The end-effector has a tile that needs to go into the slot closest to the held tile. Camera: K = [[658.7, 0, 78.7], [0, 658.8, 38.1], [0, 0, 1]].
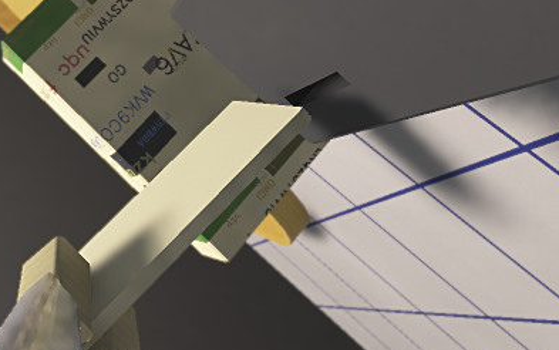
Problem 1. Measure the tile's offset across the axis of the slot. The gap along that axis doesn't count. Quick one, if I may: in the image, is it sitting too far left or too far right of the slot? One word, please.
left
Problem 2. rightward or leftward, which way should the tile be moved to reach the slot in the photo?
rightward
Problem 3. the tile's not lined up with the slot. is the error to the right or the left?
to the left
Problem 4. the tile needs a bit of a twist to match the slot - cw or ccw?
ccw
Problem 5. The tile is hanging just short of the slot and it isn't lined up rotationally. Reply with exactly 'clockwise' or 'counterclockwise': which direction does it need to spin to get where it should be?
counterclockwise
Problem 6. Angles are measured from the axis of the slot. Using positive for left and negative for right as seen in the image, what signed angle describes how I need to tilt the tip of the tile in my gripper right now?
3.3°
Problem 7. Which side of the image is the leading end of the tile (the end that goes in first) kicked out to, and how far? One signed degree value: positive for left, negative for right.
-3.3°
